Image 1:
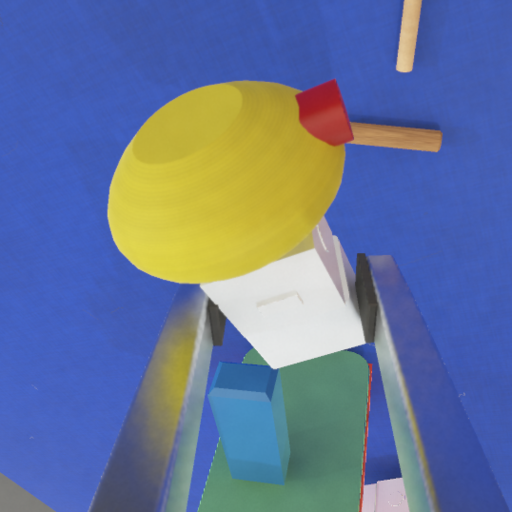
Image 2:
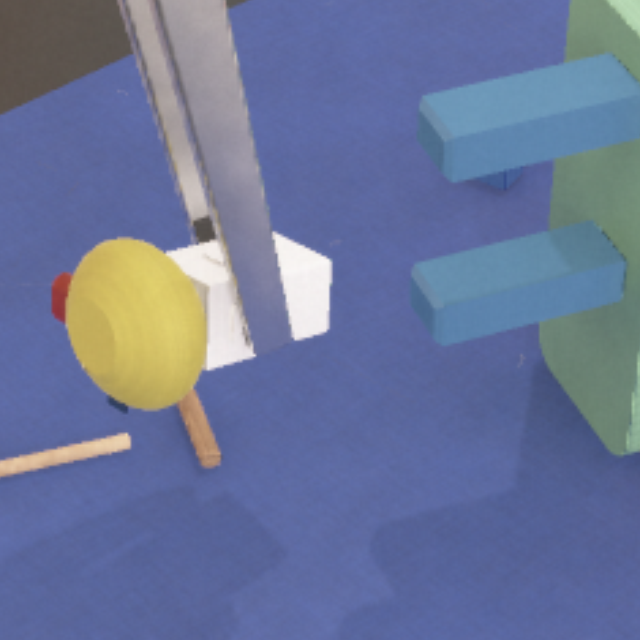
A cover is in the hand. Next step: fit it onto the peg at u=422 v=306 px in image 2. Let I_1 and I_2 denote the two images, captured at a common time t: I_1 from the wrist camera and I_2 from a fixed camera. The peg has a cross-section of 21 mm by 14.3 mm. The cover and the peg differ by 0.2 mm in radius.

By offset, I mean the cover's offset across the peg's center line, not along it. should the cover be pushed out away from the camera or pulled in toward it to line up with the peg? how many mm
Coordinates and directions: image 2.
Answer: pulled in toward the camera, 19.4 mm

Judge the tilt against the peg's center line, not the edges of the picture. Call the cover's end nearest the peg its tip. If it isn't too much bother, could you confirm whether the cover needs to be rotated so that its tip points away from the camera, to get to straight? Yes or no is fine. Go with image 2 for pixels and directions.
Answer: No

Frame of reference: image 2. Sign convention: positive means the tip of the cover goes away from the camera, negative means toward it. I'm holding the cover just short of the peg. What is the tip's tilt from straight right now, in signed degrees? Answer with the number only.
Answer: 20

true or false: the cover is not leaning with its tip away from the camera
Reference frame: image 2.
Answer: false

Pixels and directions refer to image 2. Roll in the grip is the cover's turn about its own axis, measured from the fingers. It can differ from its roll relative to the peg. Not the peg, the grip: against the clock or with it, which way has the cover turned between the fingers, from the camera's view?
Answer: against

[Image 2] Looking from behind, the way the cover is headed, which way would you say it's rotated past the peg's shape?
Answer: Counterclockwise.

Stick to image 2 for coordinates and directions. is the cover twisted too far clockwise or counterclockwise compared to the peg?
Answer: counterclockwise

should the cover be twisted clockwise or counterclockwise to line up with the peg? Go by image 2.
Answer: clockwise

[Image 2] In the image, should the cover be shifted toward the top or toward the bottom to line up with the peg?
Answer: Toward the bottom

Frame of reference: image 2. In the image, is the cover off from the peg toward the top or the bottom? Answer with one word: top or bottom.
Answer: top
